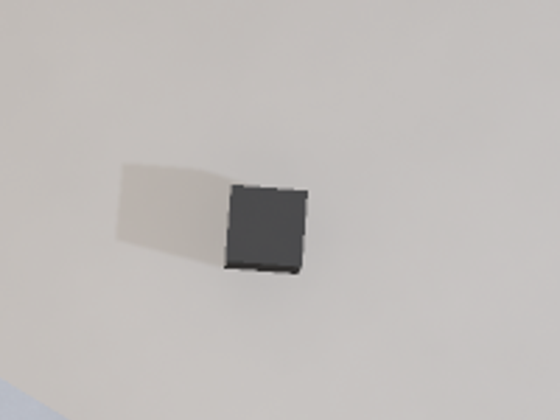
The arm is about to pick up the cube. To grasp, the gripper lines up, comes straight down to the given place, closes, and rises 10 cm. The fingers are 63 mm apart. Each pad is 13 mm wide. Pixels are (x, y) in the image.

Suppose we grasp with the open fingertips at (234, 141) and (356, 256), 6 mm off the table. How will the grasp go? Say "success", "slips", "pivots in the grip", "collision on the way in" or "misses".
slips
